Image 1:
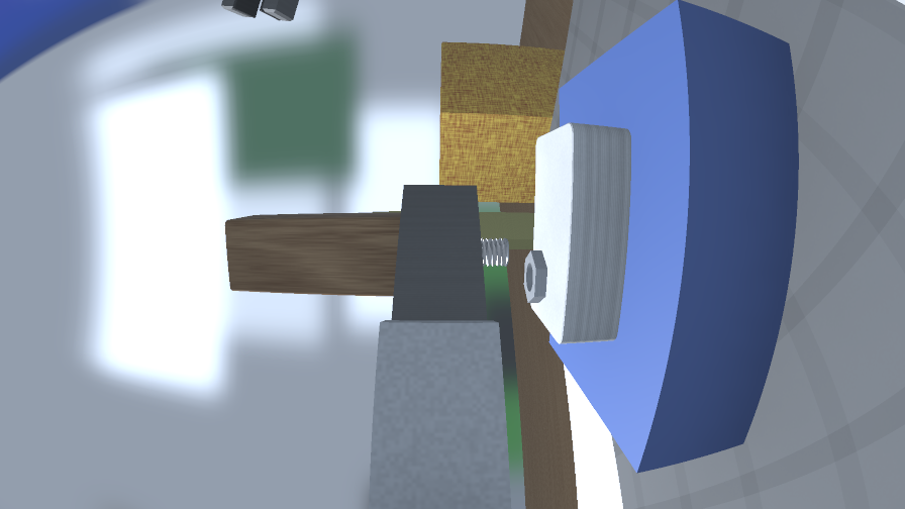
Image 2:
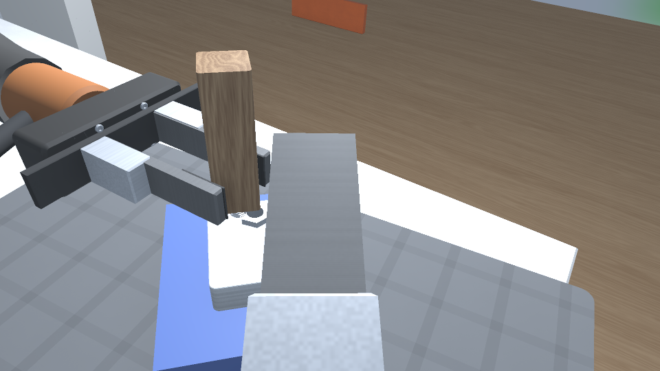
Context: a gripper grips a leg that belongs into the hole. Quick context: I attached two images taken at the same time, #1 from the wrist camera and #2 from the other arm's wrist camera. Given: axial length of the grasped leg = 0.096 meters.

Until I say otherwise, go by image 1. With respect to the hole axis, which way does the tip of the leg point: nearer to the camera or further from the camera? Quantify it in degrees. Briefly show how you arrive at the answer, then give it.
Tip at (506, 252)
50 mm back along its center line: (360, 251)
If it were straight, that would be at (360, 251)
The difference has a component of 0.0 px further from the camera
At about 0.6 px/mm, that's 0.0 / 0.6 = 0.0 mm
Its tail end leans asin(0.0 / 50) = 0° that way
=> 0 degrees
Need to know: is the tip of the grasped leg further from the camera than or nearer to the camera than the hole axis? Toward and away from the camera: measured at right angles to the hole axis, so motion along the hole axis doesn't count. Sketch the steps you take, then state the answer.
Image 1: tip at (506, 252), hole at (529, 277)
Image 2: tip at (238, 212), hole at (255, 212)
Let g be the gap along the axis, d the offset away from image 1's camera, and s the offset downward in image 1
s ≈ -8.9 mm
In image 1 it looks 7.7 mm out along the axis: 0.97 g + 0.23 d + 0.01 s = 7.7
In image 2 it looks -10.0 mm across the axis (right is positive): 0.97 d - 0.25 s = -10.0
Solving: g = 11.0 mm, d = -12.6 mm
=> nearer
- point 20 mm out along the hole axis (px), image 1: (477, 277)
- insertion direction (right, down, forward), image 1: [1.00, 0.01, 0.04]
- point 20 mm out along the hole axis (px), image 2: (253, 187)
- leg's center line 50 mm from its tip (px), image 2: (231, 142)
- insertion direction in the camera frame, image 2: [-0.05, 0.79, 0.62]
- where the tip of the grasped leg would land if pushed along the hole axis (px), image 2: (239, 226)
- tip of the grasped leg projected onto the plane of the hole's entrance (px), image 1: (538, 252)
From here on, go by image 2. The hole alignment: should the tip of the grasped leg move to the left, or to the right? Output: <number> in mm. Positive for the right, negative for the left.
10.3
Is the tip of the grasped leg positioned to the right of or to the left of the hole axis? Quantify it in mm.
left, 10.3 mm
